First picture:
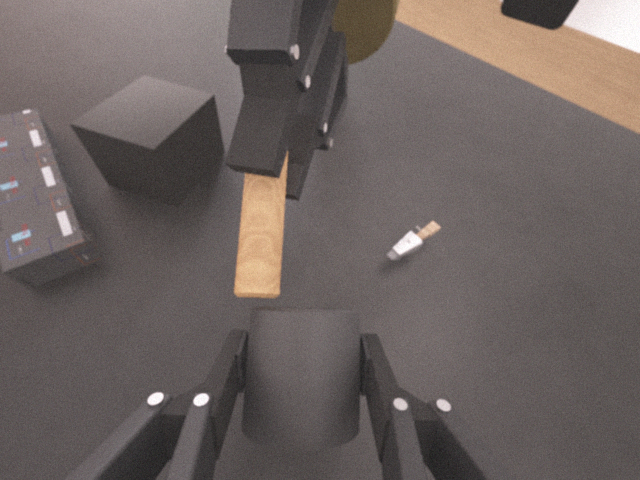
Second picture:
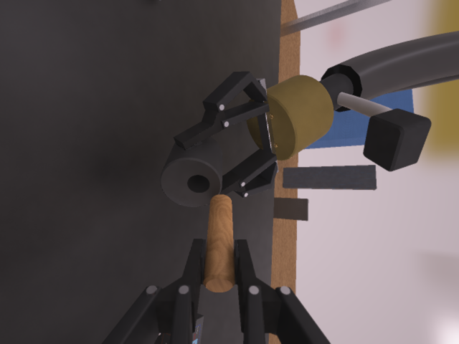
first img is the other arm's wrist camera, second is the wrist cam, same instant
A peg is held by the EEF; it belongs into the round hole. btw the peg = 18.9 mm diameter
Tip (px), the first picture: [256, 297]
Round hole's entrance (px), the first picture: [304, 308]
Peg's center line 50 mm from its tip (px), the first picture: [265, 187]
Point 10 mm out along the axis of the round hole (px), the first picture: [305, 286]
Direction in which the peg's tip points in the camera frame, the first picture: [-0.03, 0.98, -0.21]
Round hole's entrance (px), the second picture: [198, 184]
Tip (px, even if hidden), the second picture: [221, 201]
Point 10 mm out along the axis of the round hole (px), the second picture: [197, 191]
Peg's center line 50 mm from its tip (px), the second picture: [219, 250]
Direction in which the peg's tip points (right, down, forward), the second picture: [-0.01, -0.56, 0.83]
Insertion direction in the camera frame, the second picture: [-0.01, -0.56, 0.83]
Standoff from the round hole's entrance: 3.9 mm
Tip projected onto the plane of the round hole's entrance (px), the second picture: [221, 198]
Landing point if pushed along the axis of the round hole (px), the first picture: [256, 306]

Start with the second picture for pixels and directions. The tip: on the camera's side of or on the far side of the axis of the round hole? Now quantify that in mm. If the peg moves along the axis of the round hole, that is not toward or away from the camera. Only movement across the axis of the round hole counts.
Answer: Far side, 14.0 mm

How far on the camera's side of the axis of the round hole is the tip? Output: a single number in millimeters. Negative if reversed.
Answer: -14.0

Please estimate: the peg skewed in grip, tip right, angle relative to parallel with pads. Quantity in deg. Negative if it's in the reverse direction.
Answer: 0

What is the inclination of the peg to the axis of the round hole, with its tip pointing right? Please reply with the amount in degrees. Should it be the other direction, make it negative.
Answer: 0

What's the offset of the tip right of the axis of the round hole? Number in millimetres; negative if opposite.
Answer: +20.7

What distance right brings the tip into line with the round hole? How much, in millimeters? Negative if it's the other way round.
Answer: -20.7

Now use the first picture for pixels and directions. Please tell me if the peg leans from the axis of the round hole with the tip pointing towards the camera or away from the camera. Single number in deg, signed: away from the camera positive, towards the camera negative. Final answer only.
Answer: 0

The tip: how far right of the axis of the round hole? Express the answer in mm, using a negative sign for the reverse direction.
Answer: -21.7

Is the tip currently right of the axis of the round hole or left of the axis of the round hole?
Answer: Left
